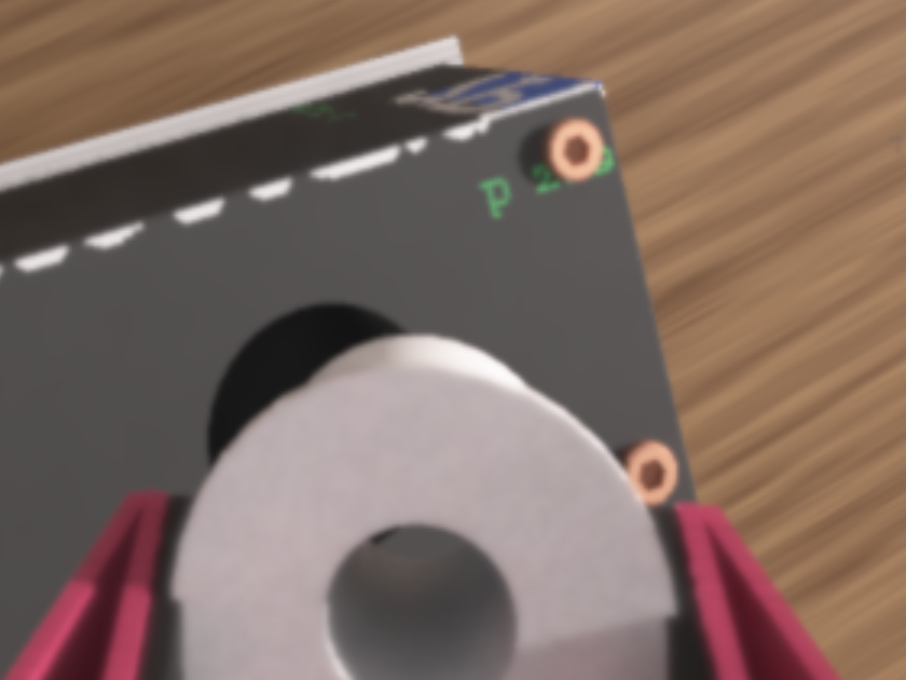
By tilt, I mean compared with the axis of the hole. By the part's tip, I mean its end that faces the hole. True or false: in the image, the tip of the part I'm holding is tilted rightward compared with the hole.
True
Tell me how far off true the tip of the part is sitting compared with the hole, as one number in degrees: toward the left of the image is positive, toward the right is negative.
-24°
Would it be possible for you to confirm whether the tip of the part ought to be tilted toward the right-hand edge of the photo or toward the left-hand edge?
It ought to be tilted toward the left-hand edge.
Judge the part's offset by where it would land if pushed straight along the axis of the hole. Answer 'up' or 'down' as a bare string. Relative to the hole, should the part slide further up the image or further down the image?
down
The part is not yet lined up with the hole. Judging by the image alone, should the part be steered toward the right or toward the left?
Toward the right
